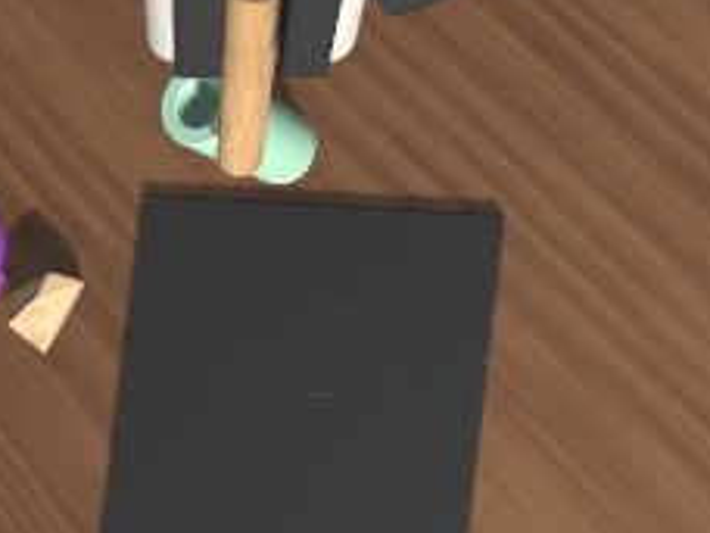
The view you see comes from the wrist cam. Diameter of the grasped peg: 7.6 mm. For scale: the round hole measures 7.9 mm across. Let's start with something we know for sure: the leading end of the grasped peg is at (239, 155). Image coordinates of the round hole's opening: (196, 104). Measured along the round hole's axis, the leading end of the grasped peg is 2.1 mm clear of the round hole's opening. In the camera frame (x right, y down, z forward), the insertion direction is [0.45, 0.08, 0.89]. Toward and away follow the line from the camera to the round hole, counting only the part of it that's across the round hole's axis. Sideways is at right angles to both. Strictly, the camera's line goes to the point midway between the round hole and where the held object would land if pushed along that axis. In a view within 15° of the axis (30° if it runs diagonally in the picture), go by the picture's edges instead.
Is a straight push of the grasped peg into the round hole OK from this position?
Not yet. Tilt the grasped peg's rear end 26° toward the bottom of the picture and 16° further from the camera, pivoting on its tip. Move the grasped peg 4 mm toward the top of the picture and 13 mm further from the camera. Then push it straight in.
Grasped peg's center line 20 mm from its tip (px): (245, 93)
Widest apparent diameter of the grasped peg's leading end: 46 px
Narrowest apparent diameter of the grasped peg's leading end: 41 px
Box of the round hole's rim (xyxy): [176, 81, 217, 126]
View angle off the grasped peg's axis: 28°
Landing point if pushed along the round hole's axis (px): (245, 158)
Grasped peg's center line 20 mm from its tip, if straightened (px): (185, 129)
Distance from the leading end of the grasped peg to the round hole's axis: 14 mm
